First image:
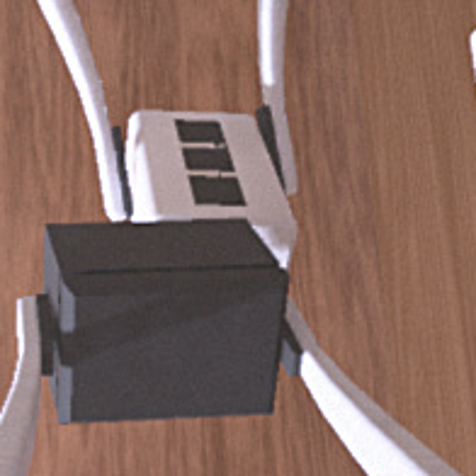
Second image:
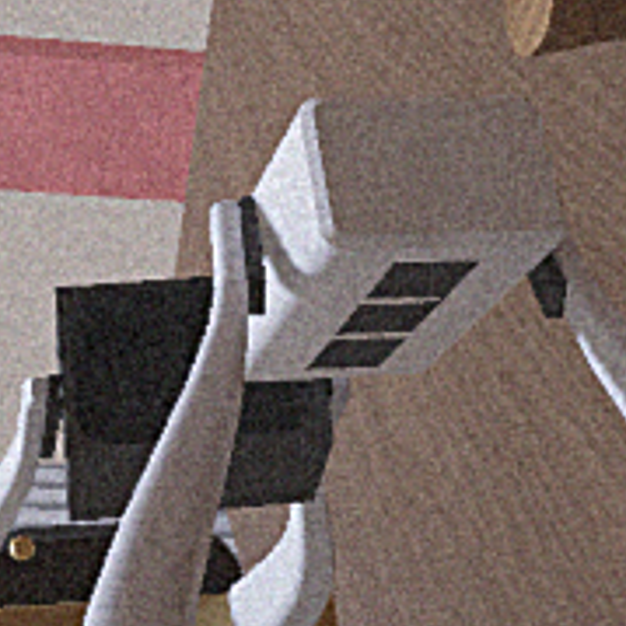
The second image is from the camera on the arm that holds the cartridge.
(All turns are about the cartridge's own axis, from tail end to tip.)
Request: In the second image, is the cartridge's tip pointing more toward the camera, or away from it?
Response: Away
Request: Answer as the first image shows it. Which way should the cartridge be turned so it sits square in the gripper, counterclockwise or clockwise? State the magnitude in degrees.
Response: Counterclockwise, 6.4°
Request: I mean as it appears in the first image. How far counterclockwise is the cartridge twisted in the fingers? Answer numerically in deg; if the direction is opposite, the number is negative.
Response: -6.4
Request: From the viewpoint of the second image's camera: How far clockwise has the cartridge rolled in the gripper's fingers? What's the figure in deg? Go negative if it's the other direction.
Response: -6.4
